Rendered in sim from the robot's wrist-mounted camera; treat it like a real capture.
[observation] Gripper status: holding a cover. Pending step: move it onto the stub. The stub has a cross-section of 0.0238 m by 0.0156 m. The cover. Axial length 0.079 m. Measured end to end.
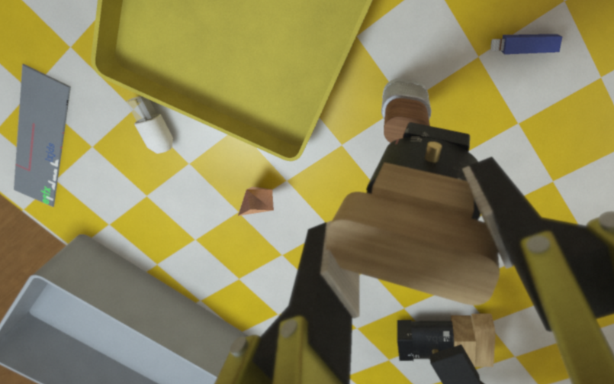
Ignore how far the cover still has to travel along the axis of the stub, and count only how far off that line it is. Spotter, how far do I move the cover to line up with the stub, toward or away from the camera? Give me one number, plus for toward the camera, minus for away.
+4.4 mm

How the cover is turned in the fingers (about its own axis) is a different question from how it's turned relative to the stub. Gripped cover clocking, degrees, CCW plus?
-32.6°

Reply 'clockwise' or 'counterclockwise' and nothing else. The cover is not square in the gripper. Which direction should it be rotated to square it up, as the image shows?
counterclockwise

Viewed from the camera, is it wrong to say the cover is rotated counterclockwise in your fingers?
Yes

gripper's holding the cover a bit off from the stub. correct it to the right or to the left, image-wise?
to the left

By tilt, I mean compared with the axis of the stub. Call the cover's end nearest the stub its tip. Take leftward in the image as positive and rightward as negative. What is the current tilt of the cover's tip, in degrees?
-10.4°

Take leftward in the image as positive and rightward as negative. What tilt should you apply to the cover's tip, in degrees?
10.4°
